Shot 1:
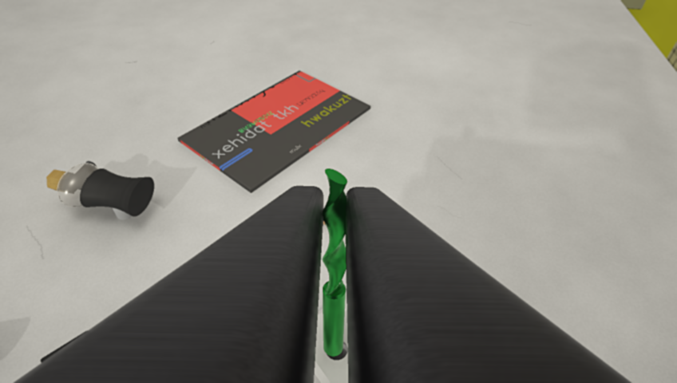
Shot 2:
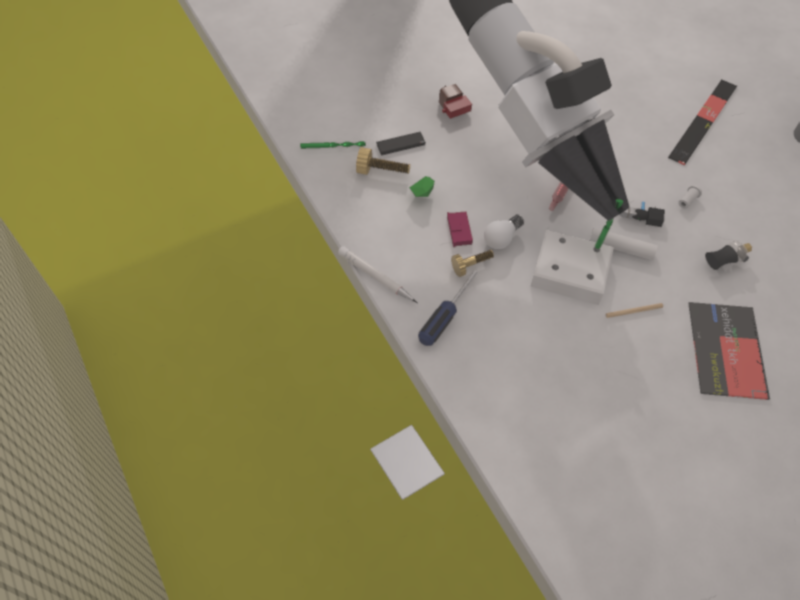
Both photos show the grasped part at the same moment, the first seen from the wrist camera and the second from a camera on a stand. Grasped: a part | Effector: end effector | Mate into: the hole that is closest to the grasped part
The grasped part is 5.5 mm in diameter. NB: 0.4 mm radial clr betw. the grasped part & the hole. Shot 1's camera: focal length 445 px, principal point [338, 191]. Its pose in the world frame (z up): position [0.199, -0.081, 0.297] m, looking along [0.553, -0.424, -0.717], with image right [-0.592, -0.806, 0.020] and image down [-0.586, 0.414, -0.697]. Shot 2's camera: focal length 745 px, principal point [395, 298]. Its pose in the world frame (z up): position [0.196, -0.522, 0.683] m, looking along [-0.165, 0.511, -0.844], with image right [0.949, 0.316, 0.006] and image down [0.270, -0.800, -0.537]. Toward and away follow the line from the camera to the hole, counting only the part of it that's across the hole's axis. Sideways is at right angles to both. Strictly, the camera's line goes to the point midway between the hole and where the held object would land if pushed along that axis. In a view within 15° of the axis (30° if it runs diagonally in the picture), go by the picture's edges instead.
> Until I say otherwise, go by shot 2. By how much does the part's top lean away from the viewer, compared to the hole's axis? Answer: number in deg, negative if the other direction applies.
-1

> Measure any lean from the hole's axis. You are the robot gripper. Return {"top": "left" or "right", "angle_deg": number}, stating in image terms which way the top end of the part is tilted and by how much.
{"top": "right", "angle_deg": 3}

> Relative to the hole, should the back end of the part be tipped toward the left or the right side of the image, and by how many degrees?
Toward the left side, 3 degrees
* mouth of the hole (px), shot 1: [336, 349]
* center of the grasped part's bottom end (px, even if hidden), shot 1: [333, 347]
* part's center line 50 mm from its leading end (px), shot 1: [335, 223]
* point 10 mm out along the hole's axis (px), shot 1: [337, 332]
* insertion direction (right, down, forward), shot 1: [-0.02, 0.70, 0.72]
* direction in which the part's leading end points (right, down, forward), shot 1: [-0.02, 0.73, 0.68]
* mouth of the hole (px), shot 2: [596, 249]
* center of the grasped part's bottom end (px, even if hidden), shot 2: [597, 246]
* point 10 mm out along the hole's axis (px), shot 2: [599, 242]
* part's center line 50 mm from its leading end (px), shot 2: [615, 210]
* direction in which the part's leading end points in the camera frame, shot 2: [-0.04, 0.50, 0.86]
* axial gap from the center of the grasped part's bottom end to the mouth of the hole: 2.5 mm
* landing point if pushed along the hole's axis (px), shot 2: [596, 248]
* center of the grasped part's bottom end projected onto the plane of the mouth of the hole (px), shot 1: [333, 351]
